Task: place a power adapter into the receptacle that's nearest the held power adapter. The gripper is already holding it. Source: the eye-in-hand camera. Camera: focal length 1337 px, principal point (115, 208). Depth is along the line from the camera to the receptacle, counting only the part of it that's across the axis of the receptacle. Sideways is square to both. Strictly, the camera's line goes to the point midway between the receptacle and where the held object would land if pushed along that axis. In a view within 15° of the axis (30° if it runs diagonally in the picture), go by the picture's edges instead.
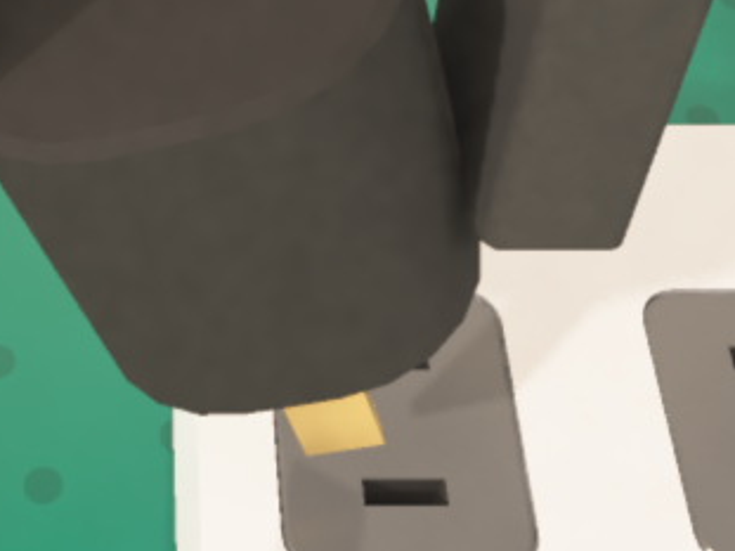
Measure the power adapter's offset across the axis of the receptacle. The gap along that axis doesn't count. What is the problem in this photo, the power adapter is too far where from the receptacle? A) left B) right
A
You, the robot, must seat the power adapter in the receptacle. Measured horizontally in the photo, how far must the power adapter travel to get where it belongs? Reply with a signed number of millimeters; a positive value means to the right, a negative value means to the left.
+5.9 mm
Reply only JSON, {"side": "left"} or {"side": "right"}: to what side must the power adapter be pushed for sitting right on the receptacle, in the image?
{"side": "right"}
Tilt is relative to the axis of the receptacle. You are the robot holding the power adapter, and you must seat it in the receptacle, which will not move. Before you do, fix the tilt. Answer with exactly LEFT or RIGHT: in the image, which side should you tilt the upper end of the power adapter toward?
RIGHT
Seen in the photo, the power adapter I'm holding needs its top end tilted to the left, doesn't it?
No
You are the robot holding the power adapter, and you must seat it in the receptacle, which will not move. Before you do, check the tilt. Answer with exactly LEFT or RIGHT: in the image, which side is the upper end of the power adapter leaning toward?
LEFT
